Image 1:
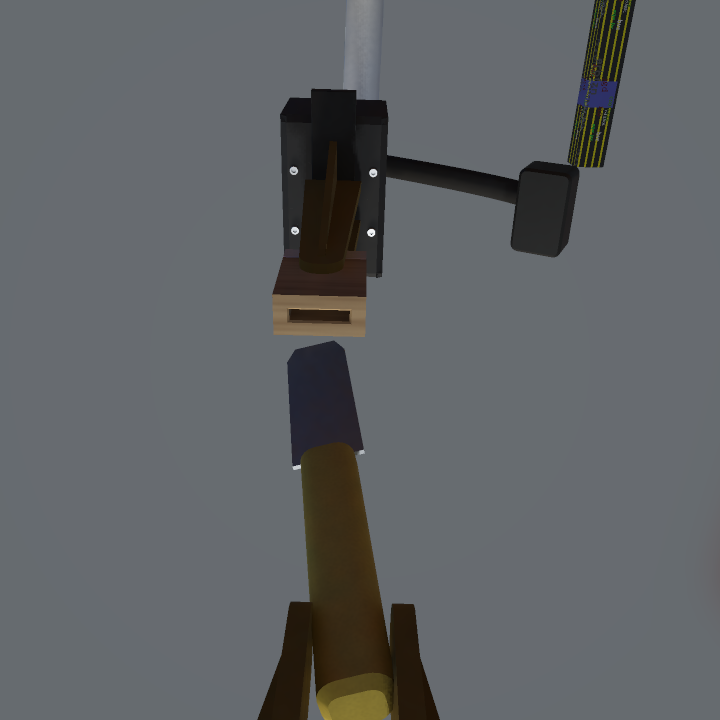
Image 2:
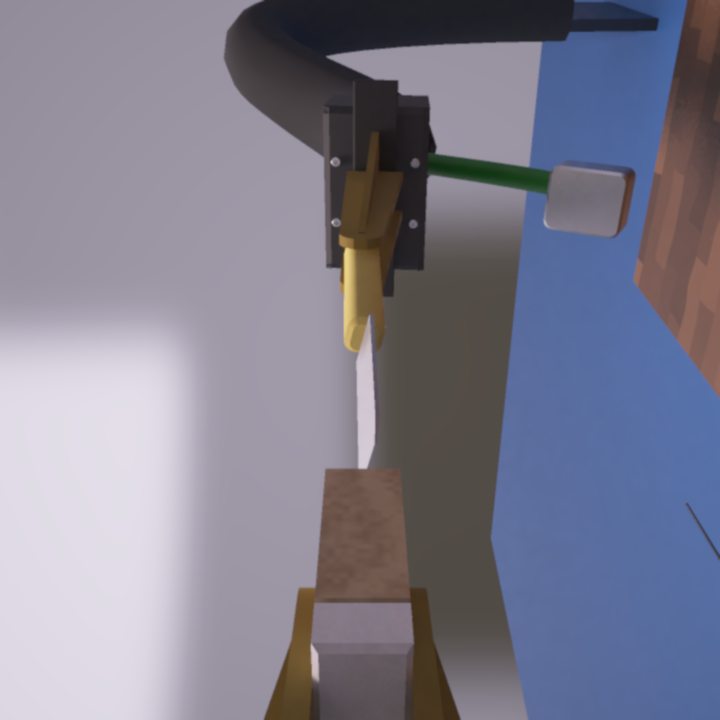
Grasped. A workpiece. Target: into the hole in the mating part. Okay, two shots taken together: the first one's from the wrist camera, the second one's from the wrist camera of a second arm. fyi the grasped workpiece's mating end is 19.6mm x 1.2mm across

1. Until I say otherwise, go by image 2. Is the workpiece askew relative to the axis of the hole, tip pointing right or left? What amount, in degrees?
Right, 1°
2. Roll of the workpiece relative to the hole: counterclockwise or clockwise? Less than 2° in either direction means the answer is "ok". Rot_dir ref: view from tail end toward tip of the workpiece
Counterclockwise
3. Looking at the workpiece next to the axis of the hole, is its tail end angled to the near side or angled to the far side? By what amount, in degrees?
Near side, 7°
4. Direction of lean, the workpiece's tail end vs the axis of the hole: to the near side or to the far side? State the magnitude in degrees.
Near side, 7°
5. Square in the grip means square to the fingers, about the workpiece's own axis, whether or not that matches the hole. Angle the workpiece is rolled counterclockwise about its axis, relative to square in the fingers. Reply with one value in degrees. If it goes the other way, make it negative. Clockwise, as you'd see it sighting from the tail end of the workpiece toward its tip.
13
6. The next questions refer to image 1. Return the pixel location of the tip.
(314, 345)
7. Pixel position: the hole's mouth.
(319, 316)
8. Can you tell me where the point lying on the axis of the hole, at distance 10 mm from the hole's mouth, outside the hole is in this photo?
(317, 327)
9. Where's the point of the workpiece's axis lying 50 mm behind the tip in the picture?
(325, 429)
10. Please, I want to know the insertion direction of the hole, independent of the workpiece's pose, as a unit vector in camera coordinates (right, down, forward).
[0.00, -0.47, 0.88]
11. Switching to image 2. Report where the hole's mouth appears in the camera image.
(362, 531)
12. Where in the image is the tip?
(369, 463)
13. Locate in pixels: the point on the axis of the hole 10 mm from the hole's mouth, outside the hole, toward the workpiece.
(362, 504)
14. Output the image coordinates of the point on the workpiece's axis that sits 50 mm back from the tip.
(365, 361)
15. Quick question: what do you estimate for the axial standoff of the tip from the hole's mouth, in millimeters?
28 mm
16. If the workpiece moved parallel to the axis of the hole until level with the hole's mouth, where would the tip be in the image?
(370, 530)
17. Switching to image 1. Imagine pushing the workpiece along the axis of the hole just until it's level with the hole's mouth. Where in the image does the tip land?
(319, 311)
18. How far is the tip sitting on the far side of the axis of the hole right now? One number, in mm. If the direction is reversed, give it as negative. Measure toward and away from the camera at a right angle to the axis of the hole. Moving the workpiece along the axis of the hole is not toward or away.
-2
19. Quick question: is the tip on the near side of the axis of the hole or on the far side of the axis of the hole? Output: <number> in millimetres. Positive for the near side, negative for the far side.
2
